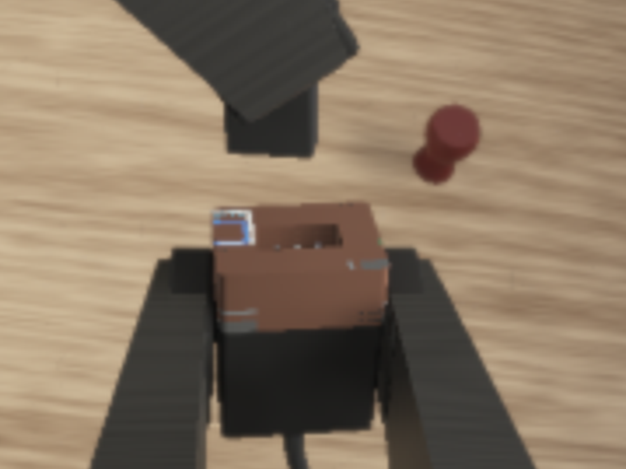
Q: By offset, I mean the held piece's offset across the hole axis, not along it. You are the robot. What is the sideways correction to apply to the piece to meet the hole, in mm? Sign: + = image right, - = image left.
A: +3.4 mm
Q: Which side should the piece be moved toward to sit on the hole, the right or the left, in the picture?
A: right
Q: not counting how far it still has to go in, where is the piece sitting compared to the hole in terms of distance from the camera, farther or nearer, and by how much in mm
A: farther, 1.3 mm
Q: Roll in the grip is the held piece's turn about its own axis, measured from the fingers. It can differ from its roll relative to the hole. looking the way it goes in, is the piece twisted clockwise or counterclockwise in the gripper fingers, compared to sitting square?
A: clockwise
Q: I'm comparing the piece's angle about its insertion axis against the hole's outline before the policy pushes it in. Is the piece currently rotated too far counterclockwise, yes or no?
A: No.
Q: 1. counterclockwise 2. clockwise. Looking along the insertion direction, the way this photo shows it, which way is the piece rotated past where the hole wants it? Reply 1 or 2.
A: 2
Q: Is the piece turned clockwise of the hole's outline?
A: Yes.
